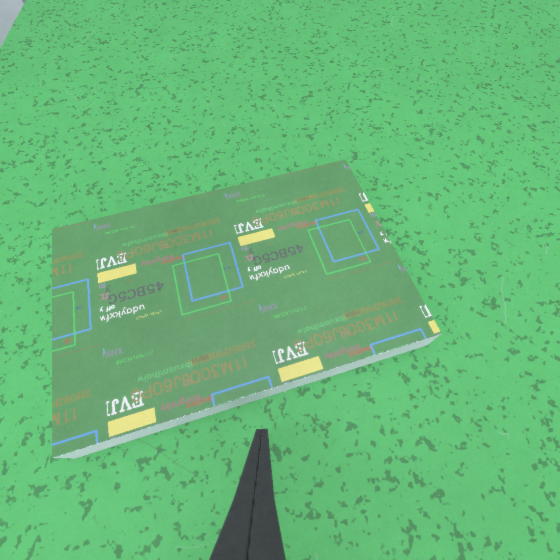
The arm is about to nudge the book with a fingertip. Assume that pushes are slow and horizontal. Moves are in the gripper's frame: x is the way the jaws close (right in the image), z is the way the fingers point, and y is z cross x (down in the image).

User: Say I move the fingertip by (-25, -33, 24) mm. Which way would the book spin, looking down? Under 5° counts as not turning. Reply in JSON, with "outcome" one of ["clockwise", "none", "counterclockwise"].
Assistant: {"outcome": "clockwise"}

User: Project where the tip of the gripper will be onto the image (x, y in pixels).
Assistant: (214, 352)

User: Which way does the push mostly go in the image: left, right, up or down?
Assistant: up
